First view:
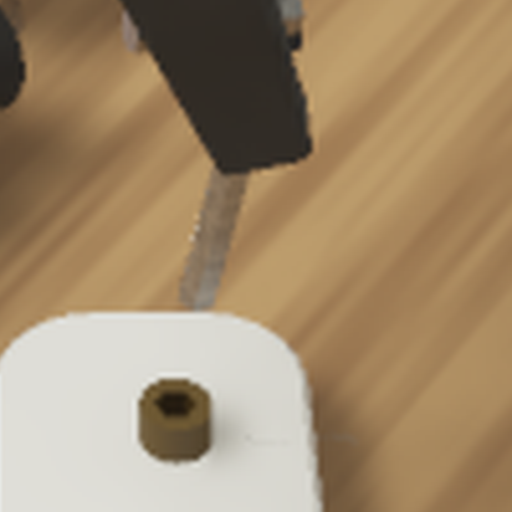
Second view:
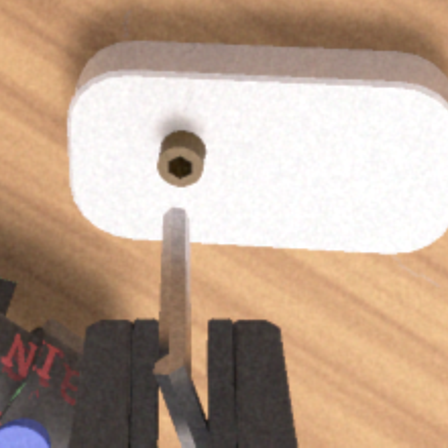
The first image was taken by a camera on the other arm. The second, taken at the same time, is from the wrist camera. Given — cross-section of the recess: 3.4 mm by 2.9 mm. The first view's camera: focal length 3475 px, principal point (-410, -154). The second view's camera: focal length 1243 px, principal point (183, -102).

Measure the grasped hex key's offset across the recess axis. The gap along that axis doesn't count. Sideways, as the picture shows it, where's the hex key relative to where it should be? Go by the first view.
Too far right
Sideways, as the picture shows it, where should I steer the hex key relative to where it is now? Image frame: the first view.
Further left
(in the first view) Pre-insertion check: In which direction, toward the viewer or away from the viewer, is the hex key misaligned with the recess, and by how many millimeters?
Toward the viewer, 1 mm
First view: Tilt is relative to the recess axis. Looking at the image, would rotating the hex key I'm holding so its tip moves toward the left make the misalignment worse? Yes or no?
Yes
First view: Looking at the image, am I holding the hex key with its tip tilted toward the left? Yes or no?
Yes
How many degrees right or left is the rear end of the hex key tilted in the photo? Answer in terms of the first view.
10° right.
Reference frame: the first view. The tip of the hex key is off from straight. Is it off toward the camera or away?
away
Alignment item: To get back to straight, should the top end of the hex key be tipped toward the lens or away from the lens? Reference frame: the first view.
The top end should be tipped 5° away from the lens.
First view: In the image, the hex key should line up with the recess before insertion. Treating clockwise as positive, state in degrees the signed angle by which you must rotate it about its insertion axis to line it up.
+18°
